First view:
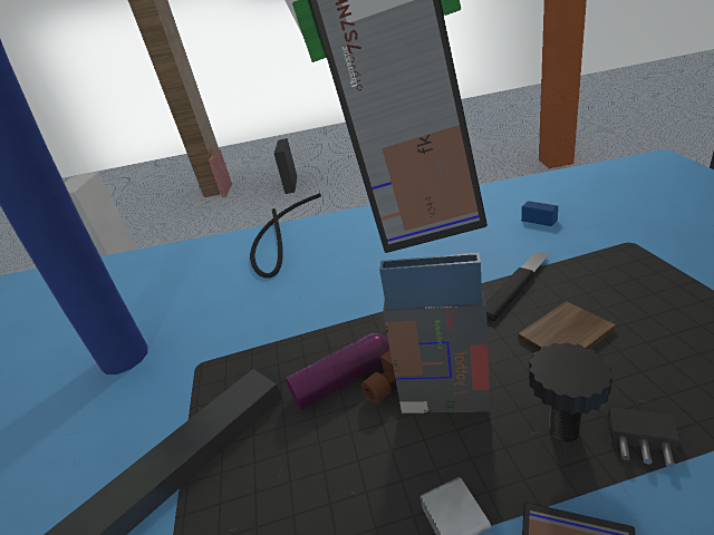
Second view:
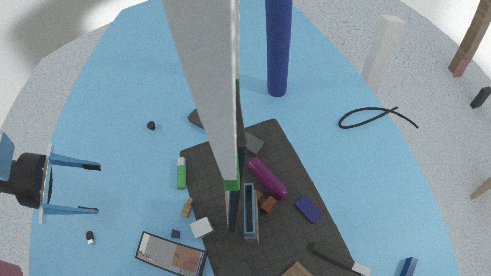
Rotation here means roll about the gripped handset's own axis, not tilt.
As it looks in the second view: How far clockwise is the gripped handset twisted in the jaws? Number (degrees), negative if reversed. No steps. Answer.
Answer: -6
